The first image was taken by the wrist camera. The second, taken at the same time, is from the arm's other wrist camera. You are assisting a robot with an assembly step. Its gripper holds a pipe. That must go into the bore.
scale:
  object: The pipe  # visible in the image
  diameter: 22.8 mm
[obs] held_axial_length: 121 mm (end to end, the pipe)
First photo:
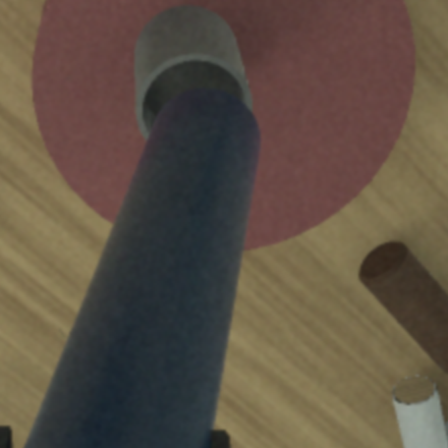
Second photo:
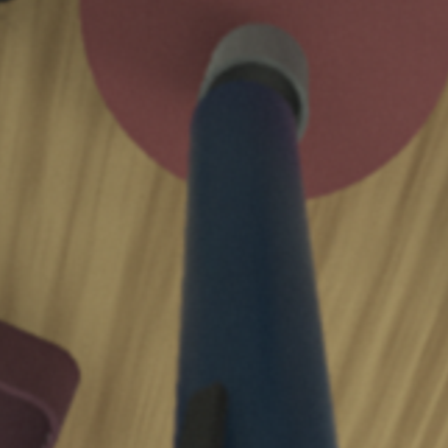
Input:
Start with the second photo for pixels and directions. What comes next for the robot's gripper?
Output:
Swing the pipe's tail end 6.2° left and 8.3° to the near side, pivoting on its tip. Move the pipe 1.3 mm right and 0.8 mm to the far side. Then push it straight in.
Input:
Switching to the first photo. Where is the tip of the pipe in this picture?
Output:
[206, 140]
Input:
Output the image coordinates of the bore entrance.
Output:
[194, 110]
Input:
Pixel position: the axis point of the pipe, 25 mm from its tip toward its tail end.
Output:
[191, 193]
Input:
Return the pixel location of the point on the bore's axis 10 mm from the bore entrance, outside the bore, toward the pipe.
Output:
[196, 128]
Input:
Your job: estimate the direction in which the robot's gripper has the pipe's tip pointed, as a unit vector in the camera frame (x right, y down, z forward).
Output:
[0.16, -0.51, 0.85]
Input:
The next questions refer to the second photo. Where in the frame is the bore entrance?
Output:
[252, 112]
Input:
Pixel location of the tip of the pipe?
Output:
[243, 130]
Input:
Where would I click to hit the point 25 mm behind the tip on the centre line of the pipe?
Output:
[245, 189]
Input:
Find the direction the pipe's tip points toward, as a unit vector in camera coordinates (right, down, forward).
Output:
[-0.06, -0.60, 0.79]
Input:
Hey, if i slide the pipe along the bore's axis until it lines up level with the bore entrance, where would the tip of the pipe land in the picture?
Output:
[247, 107]
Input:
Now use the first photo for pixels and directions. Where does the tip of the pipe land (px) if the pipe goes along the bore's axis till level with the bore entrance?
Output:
[200, 108]
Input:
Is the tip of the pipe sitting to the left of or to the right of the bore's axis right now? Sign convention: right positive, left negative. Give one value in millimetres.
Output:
1.5
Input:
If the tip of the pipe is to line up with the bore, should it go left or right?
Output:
left
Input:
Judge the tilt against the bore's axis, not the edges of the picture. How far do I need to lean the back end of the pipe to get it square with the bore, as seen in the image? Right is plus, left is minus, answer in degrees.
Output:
10.0°
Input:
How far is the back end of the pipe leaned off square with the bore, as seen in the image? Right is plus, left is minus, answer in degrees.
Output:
-10.0°
